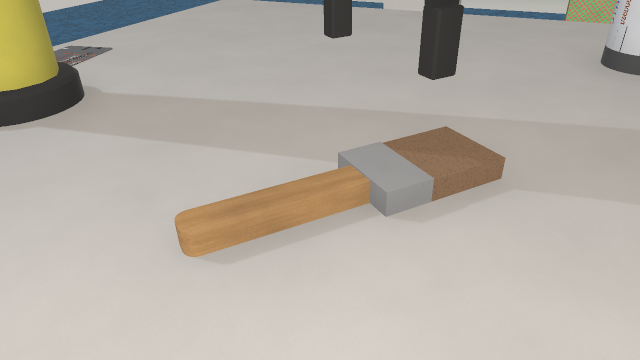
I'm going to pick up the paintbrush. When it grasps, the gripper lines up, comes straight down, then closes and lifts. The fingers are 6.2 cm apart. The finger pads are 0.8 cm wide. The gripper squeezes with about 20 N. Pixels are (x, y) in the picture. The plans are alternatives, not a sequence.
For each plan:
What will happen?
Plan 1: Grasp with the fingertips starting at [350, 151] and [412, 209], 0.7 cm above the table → It's held firmly, and lifts cleanly.
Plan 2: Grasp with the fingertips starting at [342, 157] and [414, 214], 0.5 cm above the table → It's held firmly, and lifts cleanly.
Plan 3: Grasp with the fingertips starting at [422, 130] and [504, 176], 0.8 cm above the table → It's held firmly, and lifts cleanly.
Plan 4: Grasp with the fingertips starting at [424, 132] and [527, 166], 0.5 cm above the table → It slips out as the fingers close.
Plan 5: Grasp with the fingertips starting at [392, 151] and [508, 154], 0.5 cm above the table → A finger hits the paintbrush on the way in.
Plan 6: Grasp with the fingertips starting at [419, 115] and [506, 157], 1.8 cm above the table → The fingers miss it, and close on air.
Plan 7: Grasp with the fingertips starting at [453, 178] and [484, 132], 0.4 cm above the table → A finger hits the paintbrush on the way in.
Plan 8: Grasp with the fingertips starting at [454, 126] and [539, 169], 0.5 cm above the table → The fingers miss it, and close on air.
